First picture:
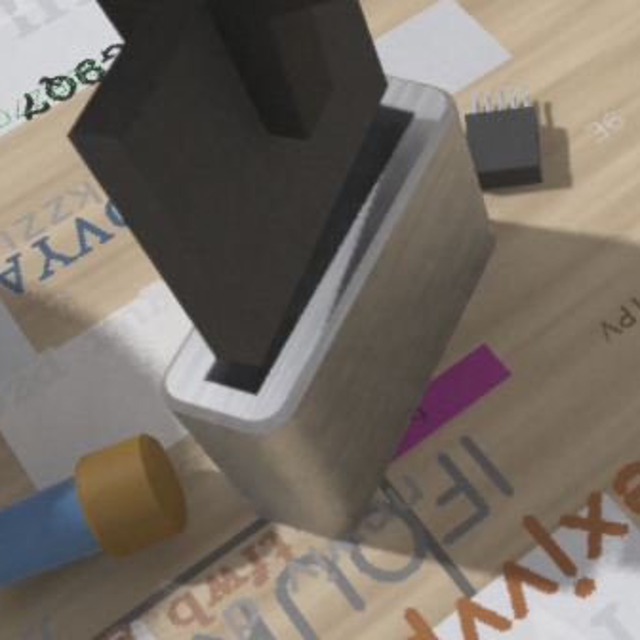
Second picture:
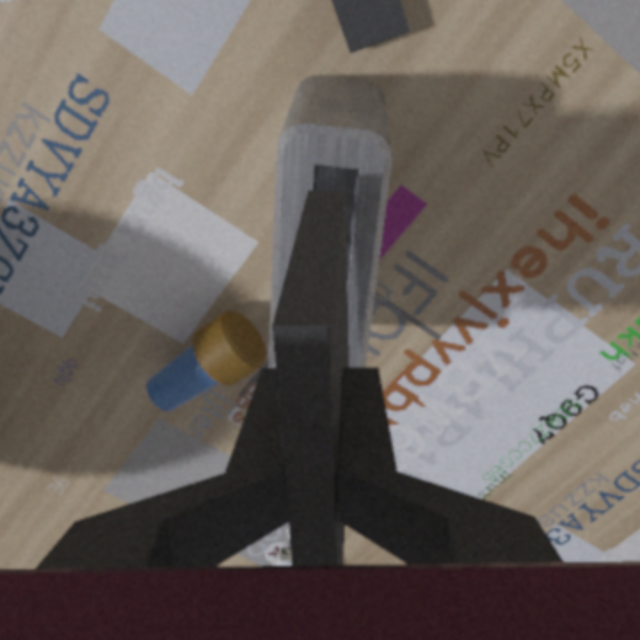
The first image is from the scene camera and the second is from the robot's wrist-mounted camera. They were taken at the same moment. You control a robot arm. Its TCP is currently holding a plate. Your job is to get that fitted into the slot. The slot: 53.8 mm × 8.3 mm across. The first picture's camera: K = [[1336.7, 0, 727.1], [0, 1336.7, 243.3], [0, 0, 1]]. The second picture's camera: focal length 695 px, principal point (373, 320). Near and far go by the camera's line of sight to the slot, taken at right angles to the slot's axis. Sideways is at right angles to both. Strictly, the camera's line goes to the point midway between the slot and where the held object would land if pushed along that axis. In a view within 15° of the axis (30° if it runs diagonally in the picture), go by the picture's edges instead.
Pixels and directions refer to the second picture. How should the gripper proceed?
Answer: Roll the plate 6 deg clockwise, as seen from its tail end. Move the plate 1.4 mm to the left and 0.7 mm toward the viewer. Then push it straight in.
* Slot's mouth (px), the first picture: (316, 237)
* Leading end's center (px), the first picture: (308, 213)
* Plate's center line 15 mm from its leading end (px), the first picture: (278, 149)
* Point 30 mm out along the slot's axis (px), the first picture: (256, 115)
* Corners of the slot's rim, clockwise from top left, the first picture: (369, 101), (414, 112), (256, 394), (205, 379)
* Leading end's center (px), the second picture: (331, 319)
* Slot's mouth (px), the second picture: (326, 295)
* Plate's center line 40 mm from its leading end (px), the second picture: (315, 455)
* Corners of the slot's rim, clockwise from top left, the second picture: (314, 165), (359, 169), (335, 401), (298, 398)
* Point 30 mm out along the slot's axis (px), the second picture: (318, 383)
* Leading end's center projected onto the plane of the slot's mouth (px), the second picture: (332, 298)
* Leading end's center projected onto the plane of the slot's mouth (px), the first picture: (323, 242)
